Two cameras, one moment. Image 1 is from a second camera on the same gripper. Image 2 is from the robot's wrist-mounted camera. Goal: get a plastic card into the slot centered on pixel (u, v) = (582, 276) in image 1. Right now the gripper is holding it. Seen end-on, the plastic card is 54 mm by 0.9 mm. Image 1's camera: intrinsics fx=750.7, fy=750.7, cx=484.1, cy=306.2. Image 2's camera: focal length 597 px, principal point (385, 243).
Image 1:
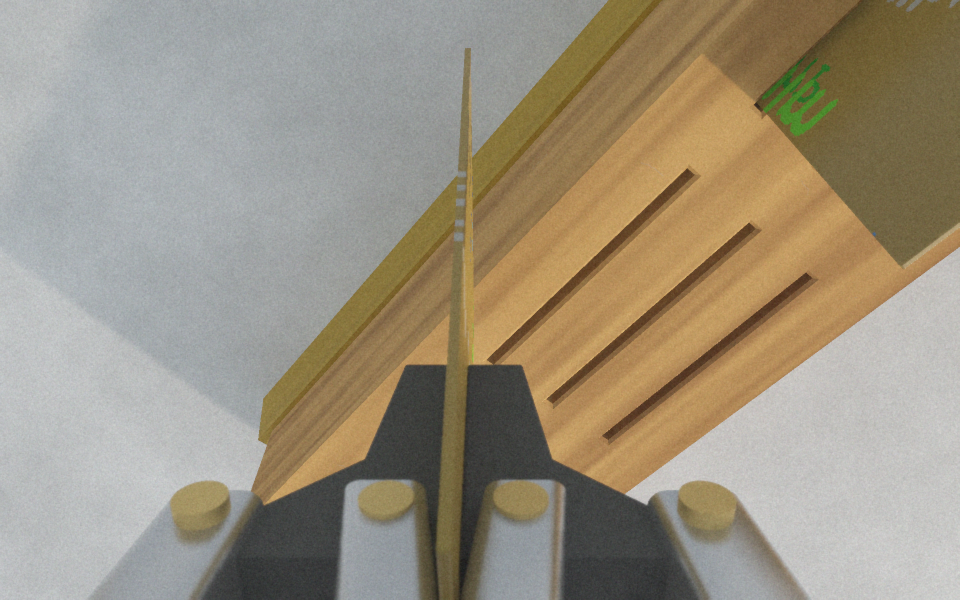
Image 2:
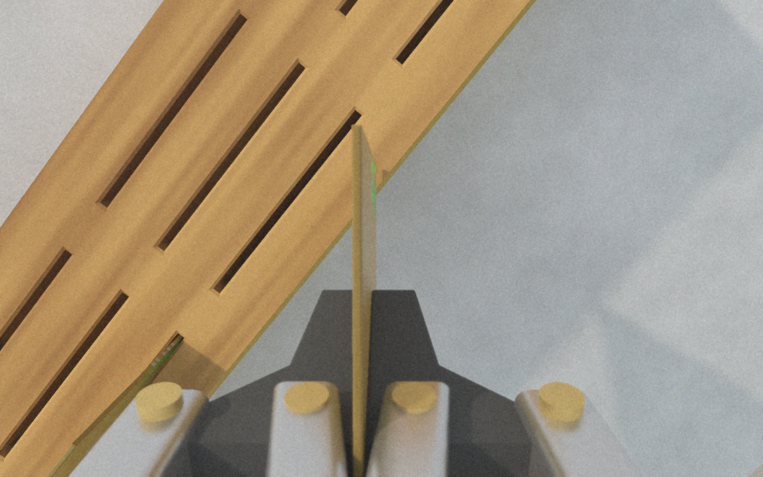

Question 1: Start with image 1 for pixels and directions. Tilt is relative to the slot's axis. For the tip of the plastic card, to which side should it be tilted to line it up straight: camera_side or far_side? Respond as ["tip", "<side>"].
["tip", "far_side"]
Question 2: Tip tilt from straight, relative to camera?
5° toward the camera.
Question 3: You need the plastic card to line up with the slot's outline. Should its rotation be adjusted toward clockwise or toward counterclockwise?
It should be adjusted toward clockwise.
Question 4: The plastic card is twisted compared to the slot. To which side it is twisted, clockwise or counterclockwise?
Counterclockwise
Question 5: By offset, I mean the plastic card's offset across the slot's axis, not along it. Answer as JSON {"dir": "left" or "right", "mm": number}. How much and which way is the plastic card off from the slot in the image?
{"dir": "left", "mm": 19.2}
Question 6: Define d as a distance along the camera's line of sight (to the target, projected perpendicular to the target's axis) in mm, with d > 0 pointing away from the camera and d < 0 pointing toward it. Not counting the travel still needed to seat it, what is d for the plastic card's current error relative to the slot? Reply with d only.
-19.3
